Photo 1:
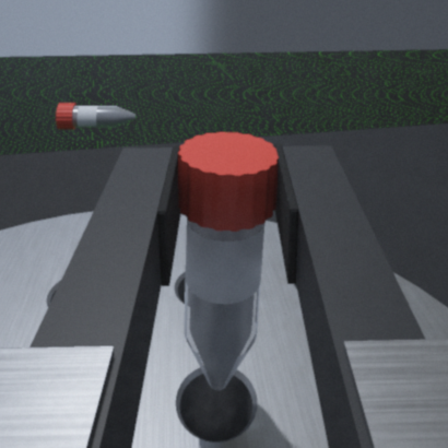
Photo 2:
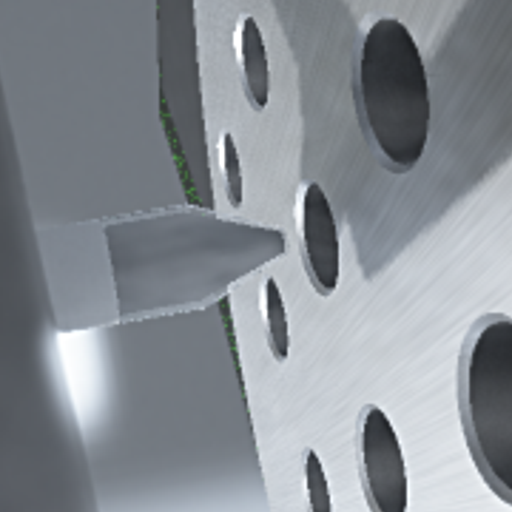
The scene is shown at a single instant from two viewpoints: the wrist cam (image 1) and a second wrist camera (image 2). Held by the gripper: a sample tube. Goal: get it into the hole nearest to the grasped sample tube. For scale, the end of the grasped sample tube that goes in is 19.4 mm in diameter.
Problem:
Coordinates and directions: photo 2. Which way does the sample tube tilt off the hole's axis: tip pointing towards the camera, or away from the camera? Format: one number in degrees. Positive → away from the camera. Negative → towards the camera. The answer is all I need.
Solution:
0
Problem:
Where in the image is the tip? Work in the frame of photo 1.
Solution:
(218, 382)
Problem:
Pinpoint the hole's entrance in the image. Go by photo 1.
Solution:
(216, 400)
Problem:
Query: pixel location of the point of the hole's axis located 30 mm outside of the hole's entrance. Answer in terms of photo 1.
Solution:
(221, 307)
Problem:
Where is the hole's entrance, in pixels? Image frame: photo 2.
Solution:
(315, 237)
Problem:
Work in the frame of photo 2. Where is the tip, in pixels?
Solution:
(285, 241)
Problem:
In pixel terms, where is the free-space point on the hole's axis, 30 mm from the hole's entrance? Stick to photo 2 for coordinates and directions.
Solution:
(163, 262)
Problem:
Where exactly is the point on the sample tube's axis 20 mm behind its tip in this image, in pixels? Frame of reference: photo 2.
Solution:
(182, 258)
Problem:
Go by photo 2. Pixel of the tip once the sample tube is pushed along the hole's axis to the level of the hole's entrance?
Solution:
(315, 236)
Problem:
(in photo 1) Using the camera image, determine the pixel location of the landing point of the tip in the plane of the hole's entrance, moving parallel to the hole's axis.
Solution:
(217, 400)
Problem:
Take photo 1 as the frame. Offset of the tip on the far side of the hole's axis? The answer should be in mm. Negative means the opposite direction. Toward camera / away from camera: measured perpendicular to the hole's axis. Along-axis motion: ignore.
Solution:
-0.3
